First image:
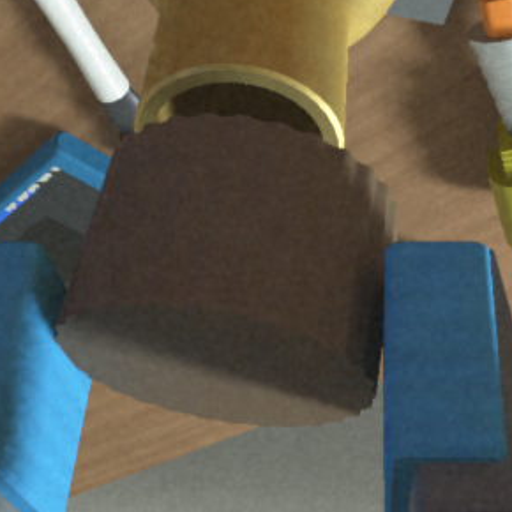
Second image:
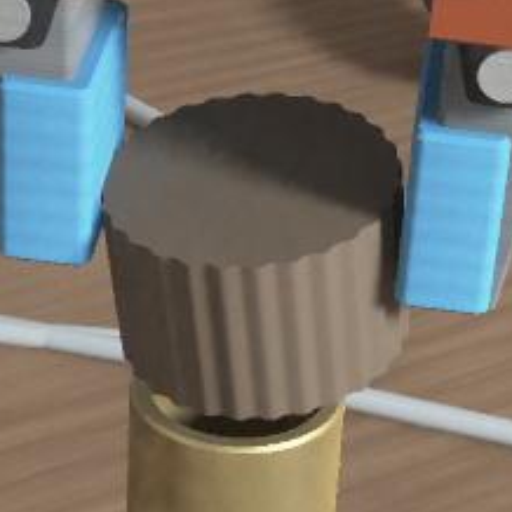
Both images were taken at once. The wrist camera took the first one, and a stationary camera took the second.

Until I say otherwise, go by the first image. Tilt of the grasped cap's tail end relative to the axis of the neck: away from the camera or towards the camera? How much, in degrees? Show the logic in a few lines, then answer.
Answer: If it were straight, the grasped cap would be seen about 51° from end-on
It's seen about 60° from end-on
Its tail end leans 60 - 51 = 9° away from the camera, so its leading end points towards the camera
Final answer: 9° away
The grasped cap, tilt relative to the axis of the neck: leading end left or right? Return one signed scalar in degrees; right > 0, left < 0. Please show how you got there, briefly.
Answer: Leading end at (255, 203)
10 mm back along its center line: (232, 303)
If it were straight, that would be at (244, 297)
The difference has a component of 10.7 px left
At about 12.1 px/mm, that's 10.7 / 12.1 = 0.9 mm
Its tail end leans asin(0.9 / 10) = 5° that way, so its leading end points right
Final answer: 5
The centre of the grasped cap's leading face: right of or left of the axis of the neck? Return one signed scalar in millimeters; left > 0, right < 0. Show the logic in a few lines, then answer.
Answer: Leading end at (255, 203), neck at (239, 145)
Gap along the axis ≈ 7.1 mm
Pushed straight on, it lands at (262, 145)
Its miss has a component of 22.6 px right
Scale that way ≈ 10.71 px/mm
Offset = 22.6 / 10.71 = 2.1 mm
Final answer: -2.1
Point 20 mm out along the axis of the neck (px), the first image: (214, 327)
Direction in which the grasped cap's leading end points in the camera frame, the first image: [0.12, -0.86, 0.49]
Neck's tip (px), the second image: (238, 386)
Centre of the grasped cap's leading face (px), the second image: (265, 324)
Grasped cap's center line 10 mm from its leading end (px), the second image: (256, 235)
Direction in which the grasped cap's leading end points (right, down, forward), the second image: [0.03, 0.78, 0.63]
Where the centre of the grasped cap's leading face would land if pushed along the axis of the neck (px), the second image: (261, 389)
